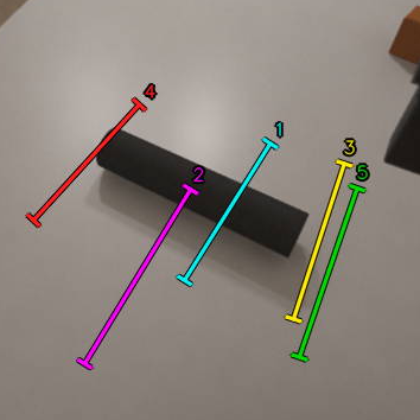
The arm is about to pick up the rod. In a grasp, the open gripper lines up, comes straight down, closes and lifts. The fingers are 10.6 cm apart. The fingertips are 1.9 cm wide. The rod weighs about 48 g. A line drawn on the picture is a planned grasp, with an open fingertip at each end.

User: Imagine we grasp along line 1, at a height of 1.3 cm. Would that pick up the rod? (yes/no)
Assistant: yes
